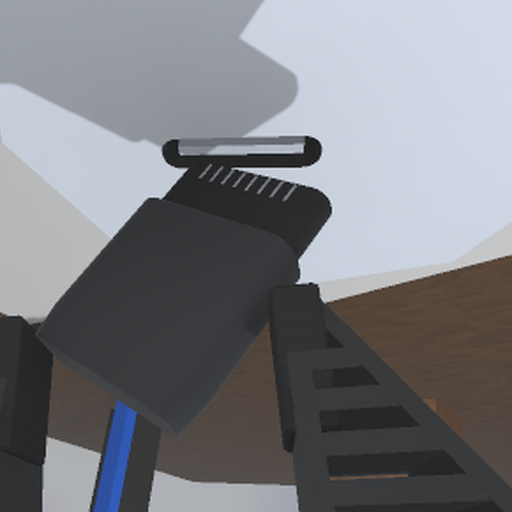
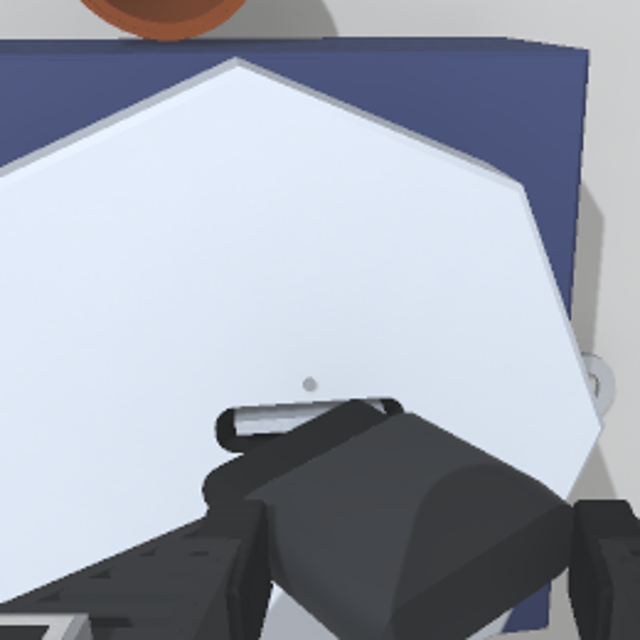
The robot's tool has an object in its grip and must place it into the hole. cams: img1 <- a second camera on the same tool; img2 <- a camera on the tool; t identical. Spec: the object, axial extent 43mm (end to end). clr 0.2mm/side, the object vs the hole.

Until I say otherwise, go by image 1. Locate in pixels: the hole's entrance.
(239, 153)

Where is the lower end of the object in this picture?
(256, 188)

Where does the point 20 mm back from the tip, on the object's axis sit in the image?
(189, 273)

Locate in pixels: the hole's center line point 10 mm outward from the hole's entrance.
(232, 197)

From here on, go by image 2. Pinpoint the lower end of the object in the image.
(289, 452)

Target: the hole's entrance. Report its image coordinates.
(311, 425)

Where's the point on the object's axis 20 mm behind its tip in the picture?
(370, 508)

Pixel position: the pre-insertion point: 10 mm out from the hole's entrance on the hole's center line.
(317, 452)

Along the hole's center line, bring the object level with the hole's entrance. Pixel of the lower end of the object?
(285, 430)

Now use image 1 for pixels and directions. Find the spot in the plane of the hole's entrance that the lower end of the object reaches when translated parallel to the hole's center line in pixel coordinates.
(261, 150)

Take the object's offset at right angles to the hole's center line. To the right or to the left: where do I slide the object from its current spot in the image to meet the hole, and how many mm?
To the left, 3.9 mm

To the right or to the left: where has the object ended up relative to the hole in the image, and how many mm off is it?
To the right, 3.9 mm

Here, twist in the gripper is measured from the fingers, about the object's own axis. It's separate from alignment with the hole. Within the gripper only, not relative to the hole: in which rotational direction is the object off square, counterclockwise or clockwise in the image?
Counterclockwise

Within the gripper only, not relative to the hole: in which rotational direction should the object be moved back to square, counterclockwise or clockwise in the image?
Clockwise

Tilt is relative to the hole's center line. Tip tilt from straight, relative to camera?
2° toward the camera.

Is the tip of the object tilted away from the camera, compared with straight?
No

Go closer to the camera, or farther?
Farther.

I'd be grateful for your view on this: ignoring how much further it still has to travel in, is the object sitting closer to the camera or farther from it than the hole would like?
closer

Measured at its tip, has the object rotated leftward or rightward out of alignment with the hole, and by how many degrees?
Rightward, 27°

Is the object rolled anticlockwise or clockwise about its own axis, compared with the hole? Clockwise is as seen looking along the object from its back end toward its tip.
anticlockwise

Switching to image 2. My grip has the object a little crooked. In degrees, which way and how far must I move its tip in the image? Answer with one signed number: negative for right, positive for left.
-27°

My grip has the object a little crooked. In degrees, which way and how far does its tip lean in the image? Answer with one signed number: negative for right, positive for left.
27°
